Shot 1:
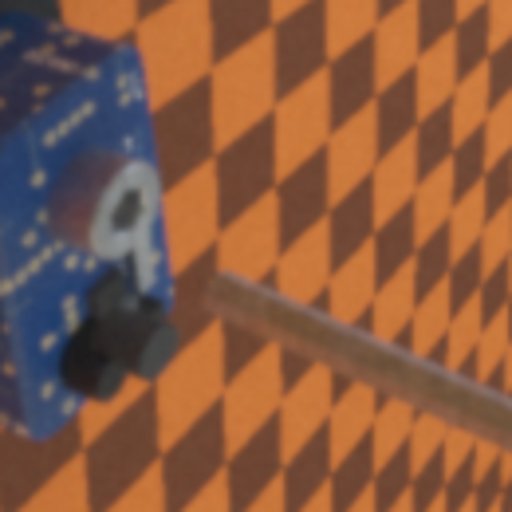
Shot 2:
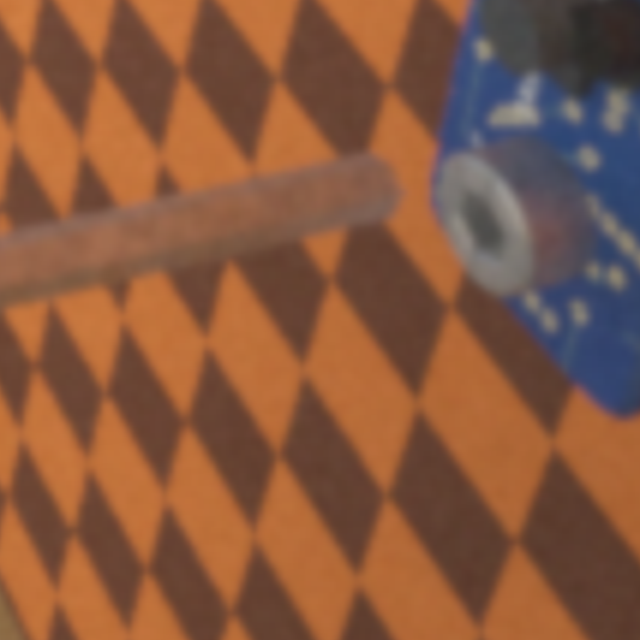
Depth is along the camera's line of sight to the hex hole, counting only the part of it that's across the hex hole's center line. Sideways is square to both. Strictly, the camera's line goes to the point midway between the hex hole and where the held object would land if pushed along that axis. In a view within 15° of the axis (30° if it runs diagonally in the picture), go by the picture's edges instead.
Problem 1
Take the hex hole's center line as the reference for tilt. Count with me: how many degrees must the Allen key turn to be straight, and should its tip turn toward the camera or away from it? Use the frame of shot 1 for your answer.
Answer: 4 degrees, away from the camera.
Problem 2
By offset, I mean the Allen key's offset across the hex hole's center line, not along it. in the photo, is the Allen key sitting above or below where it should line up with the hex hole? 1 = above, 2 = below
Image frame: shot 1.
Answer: 2
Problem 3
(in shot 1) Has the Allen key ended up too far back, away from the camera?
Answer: Yes
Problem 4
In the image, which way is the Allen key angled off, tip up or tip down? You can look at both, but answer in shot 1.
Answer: Tip up
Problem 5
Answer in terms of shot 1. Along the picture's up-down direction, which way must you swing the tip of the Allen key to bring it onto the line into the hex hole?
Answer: Downward
